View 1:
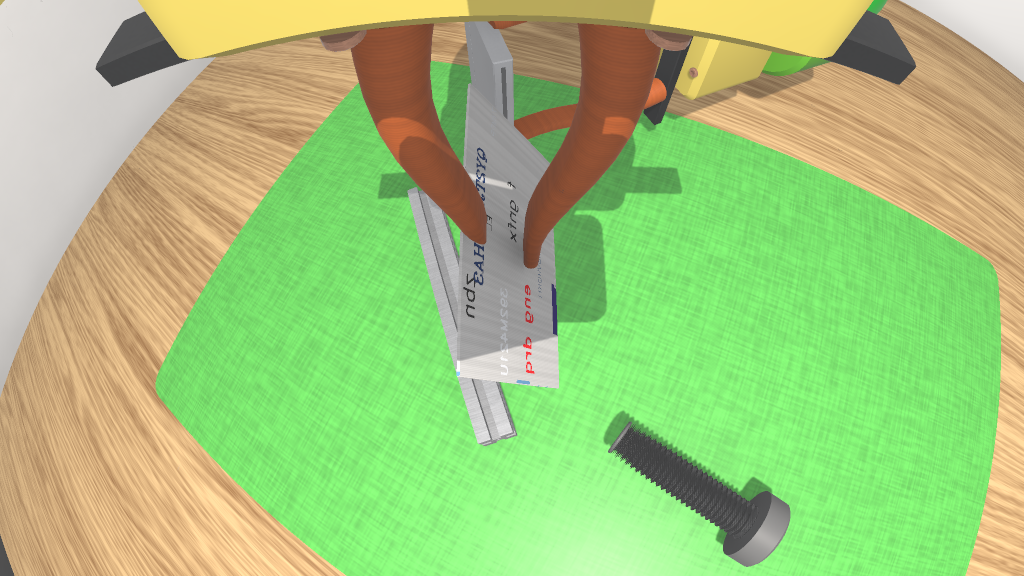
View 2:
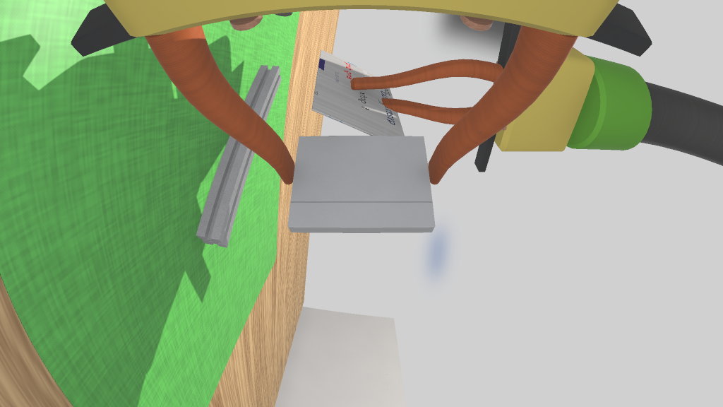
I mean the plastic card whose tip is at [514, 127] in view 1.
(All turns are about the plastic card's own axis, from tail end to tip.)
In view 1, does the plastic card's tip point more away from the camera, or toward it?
away
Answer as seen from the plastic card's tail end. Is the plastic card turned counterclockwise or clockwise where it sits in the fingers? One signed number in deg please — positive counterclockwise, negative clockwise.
31
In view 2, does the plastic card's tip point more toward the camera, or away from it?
toward
